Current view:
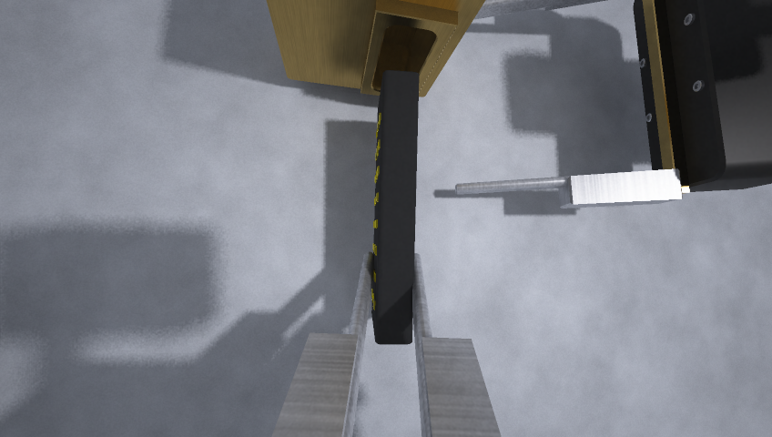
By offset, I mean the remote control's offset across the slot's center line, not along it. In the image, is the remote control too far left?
Yes
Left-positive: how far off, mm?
1 mm
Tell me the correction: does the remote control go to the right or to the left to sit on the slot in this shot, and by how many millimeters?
To the right, 1 millimeter
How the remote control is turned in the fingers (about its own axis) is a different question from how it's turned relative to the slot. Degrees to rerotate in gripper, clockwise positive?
-6°
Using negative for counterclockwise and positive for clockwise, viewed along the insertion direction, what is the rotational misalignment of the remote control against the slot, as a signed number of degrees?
-5°
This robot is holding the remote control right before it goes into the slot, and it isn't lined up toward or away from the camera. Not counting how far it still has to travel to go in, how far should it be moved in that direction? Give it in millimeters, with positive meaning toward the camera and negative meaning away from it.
+6 mm
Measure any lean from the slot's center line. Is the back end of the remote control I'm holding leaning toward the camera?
No.
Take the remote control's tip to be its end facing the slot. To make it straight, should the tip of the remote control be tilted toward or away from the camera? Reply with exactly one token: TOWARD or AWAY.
AWAY
